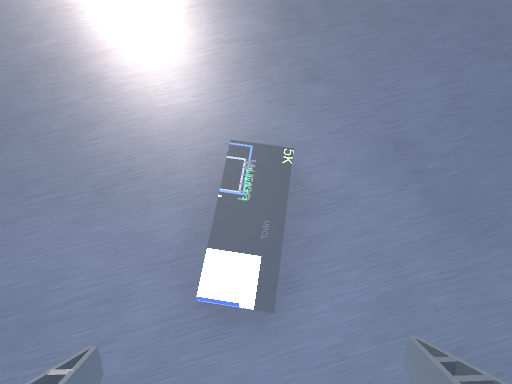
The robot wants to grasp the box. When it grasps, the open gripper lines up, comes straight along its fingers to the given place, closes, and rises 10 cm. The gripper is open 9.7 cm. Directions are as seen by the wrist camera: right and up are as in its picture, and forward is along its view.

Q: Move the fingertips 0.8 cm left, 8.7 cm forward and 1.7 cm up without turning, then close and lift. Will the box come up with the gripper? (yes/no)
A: yes
